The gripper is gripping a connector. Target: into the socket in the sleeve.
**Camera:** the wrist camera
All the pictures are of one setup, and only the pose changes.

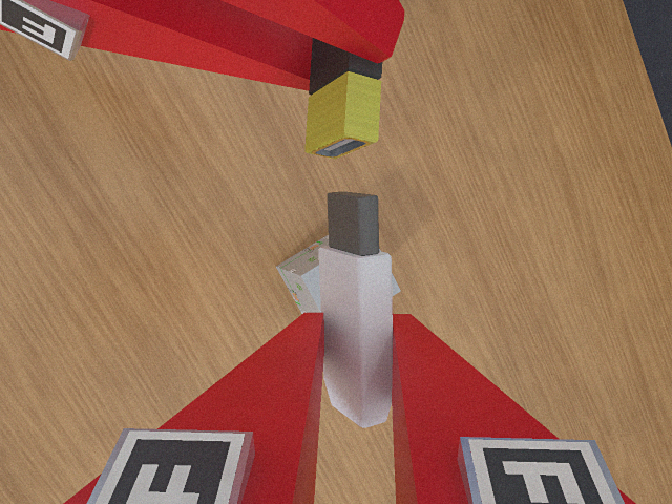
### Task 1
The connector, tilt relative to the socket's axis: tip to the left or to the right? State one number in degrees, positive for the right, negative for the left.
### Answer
-5

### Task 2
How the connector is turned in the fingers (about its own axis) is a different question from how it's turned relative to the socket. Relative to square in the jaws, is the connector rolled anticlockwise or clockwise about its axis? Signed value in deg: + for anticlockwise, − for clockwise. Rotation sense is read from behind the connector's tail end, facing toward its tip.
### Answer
-32
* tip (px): (351, 194)
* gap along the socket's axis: 10 mm

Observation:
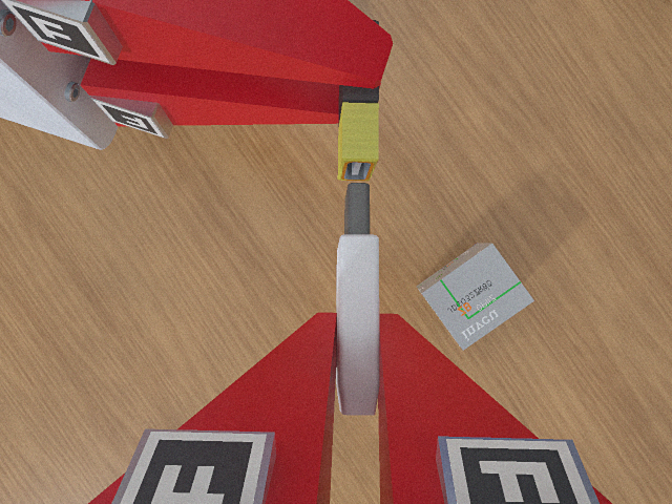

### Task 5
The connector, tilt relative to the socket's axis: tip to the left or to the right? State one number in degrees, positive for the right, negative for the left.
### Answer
0

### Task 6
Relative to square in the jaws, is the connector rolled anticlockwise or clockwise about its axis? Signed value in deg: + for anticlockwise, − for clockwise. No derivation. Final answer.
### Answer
-4
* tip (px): (356, 192)
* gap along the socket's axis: 5 mm

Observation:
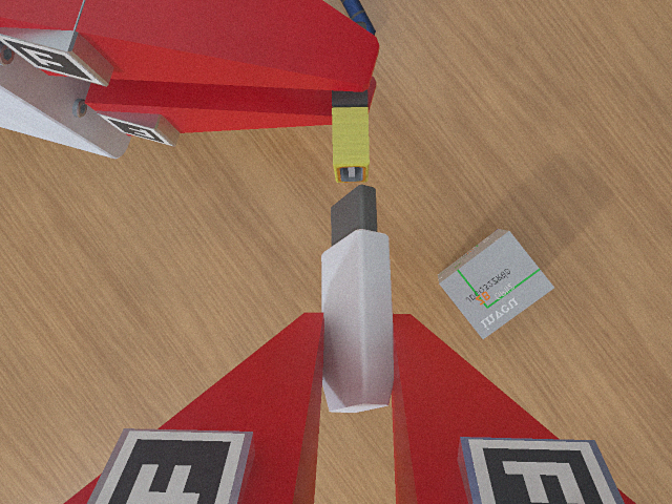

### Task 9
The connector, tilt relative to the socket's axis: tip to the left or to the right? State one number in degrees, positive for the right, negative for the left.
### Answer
0

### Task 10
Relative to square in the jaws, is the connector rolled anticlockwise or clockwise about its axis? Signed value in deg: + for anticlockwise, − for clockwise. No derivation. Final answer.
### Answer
-31
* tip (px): (352, 198)
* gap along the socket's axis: 5 mm

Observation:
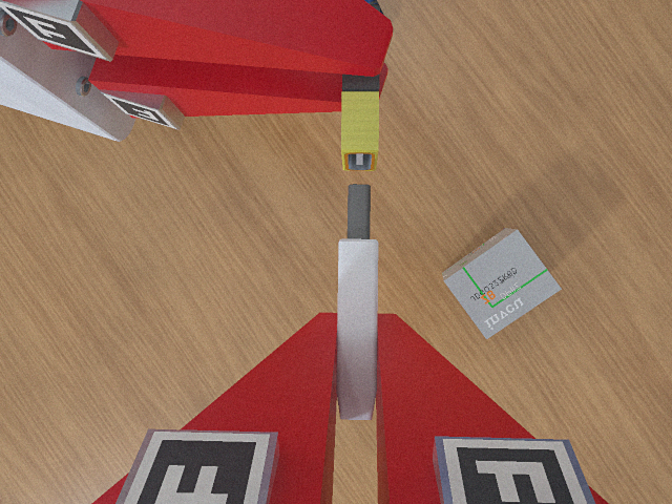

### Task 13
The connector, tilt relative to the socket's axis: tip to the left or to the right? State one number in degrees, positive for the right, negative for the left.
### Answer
0

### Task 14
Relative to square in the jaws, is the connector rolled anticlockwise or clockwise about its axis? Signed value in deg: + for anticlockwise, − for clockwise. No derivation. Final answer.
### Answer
0
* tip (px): (359, 190)
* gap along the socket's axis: 6 mm

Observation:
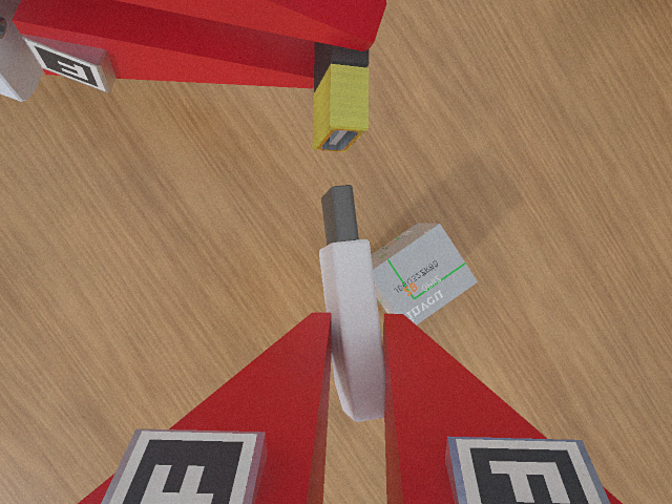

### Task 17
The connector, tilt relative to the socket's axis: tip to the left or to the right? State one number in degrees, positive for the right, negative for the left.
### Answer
-8

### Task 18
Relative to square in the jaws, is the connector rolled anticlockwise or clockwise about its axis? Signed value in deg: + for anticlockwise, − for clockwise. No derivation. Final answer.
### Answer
-13
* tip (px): (335, 191)
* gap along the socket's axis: 10 mm
